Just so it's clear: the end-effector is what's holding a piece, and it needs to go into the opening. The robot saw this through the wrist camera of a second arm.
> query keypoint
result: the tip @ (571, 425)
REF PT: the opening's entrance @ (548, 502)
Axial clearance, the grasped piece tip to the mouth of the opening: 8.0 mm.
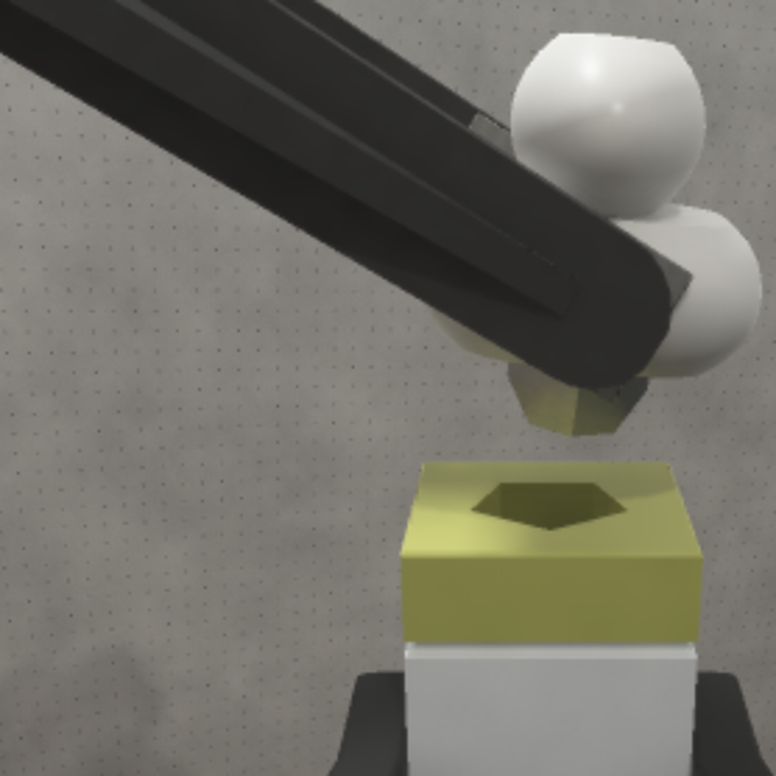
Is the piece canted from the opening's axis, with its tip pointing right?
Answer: no
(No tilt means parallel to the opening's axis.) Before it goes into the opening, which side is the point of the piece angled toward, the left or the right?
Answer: It's angled toward the left.
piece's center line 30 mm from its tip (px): (609, 103)
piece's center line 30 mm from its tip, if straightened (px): (576, 102)
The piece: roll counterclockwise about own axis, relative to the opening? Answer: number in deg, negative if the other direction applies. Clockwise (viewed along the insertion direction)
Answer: -2
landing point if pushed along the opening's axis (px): (570, 502)
